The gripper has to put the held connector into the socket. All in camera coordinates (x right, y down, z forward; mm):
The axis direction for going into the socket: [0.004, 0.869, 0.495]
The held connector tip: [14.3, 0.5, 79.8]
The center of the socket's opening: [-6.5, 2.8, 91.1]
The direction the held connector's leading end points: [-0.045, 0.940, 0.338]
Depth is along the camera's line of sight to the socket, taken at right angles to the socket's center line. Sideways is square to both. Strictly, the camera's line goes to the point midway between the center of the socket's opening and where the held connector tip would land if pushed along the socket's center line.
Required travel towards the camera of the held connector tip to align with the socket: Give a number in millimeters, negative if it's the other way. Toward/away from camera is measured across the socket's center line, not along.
-7.6
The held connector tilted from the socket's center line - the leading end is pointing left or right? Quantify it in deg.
Left, 2.3 degrees
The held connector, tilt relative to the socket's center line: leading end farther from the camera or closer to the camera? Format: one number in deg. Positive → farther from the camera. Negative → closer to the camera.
-10.0
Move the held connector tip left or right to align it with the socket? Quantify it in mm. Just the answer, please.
Left, 21.2 mm
